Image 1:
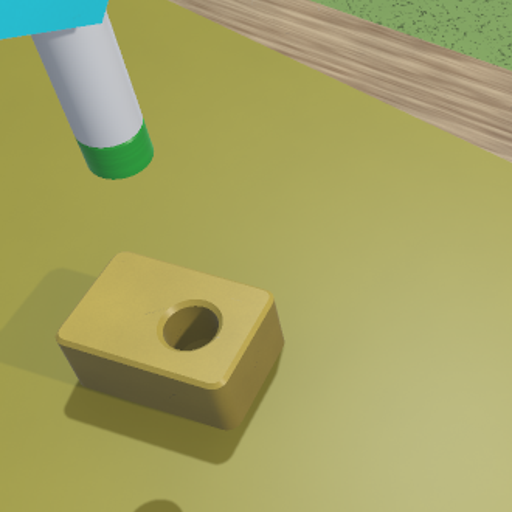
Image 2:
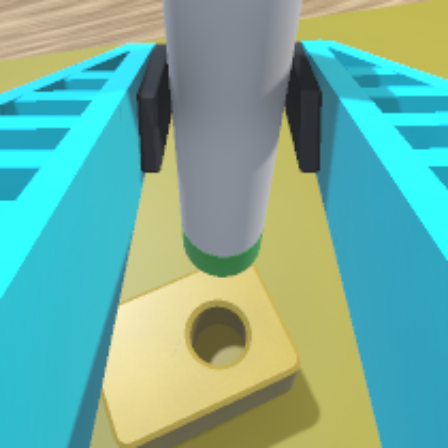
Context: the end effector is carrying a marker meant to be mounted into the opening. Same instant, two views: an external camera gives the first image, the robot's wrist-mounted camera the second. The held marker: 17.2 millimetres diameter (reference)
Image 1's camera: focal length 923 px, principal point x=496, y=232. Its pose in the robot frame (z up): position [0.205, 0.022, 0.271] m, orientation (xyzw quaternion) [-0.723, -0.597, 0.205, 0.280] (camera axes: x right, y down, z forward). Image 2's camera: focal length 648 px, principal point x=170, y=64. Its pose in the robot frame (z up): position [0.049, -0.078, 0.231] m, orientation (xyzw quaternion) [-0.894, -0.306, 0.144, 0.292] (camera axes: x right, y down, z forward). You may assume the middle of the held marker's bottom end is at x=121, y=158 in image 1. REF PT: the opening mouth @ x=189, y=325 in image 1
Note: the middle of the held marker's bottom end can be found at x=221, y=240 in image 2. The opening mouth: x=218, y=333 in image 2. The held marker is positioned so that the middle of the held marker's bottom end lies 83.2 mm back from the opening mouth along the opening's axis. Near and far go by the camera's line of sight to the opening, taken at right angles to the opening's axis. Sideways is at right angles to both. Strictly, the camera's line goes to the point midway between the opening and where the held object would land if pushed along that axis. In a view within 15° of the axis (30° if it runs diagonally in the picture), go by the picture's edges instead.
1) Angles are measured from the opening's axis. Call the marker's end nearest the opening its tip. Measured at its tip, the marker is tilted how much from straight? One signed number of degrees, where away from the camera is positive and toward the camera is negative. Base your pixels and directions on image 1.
+2°
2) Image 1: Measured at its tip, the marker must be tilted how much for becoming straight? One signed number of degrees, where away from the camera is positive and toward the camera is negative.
-2°
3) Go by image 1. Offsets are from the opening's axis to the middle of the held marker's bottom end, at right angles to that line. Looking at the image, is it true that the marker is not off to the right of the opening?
Yes
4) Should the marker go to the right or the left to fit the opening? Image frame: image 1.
It should go to the right.
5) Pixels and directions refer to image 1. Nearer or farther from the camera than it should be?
nearer
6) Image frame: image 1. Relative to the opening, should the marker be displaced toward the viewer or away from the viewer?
Away from the viewer
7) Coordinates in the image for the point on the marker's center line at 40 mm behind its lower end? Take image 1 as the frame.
x=76, y=41
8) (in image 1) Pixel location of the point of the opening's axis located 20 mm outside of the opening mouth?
x=176, y=289
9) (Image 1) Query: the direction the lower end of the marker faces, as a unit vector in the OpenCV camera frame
[-0.05, 0.62, 0.78]
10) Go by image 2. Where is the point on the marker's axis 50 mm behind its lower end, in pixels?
x=226, y=121
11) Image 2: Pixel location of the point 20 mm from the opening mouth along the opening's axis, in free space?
x=216, y=315
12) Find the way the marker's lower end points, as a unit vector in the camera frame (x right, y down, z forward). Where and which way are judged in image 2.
[0.05, 0.60, 0.80]
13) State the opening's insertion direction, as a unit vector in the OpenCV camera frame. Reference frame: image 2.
[0.08, 0.61, 0.79]
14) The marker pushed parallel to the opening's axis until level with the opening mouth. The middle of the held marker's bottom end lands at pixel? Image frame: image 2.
x=226, y=342
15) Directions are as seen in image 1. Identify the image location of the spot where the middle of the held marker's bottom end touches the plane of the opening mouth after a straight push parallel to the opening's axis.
x=188, y=334
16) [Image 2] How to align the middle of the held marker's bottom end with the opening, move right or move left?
Left
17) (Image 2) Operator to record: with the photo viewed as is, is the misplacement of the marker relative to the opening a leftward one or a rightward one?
Rightward
